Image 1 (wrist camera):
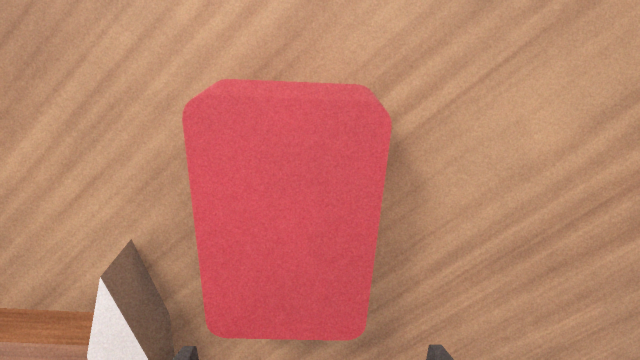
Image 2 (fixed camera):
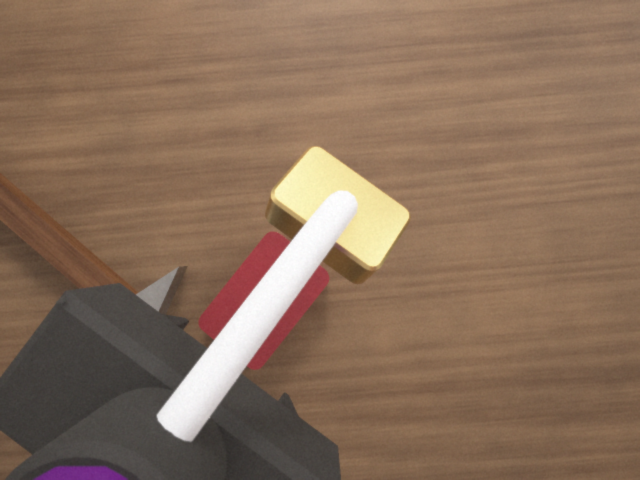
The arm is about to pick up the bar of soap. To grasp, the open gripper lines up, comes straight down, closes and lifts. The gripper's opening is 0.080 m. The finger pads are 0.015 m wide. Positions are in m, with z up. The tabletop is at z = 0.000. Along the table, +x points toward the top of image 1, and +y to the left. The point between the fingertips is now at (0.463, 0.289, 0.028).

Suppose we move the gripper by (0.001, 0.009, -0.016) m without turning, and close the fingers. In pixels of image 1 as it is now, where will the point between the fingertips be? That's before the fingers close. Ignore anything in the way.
(289, 320)

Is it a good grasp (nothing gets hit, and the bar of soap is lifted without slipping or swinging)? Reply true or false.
false
